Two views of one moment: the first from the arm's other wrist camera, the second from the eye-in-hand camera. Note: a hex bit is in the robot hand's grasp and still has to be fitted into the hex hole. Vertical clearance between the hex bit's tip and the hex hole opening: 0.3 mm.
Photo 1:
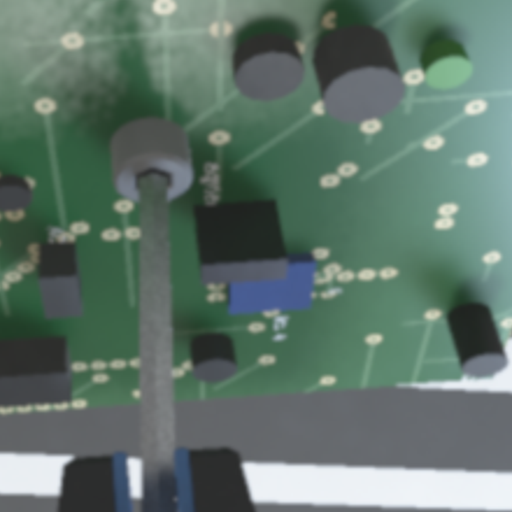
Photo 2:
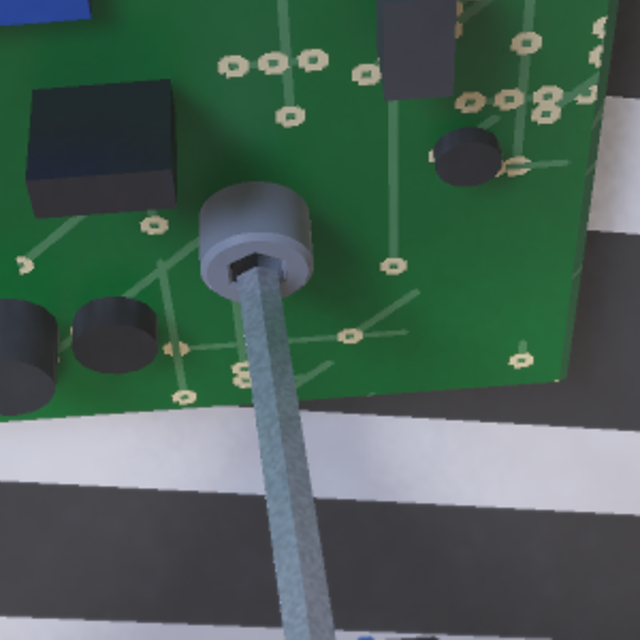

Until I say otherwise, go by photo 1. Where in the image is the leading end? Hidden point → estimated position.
[153, 181]

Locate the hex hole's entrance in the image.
[153, 181]

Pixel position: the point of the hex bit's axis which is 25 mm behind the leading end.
[157, 451]

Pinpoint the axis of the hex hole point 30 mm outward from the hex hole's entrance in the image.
[185, 505]

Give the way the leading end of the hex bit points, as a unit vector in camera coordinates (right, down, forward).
[0.02, -0.76, 0.65]

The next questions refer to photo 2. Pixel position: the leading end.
[257, 279]

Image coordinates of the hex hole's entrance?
[257, 272]

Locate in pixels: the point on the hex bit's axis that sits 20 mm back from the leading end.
[297, 551]

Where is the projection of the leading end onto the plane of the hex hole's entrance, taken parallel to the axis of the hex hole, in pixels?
[257, 276]

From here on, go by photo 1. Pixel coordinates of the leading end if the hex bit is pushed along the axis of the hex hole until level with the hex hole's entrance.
[153, 179]

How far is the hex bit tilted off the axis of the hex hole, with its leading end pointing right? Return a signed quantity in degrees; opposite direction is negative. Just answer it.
4

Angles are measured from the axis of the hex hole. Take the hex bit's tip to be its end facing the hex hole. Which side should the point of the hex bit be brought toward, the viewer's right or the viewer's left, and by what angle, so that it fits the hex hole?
The viewer's left, 4°

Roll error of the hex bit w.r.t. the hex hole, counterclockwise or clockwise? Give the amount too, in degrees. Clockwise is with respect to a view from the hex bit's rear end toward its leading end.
0°

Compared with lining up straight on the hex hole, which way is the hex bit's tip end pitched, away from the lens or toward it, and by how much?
Toward the lens, 4°

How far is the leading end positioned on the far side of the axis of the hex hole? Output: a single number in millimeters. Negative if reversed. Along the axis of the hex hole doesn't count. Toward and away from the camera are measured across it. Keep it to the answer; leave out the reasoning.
-0.4

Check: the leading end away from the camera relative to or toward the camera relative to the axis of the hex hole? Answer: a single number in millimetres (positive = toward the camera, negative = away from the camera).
0.4
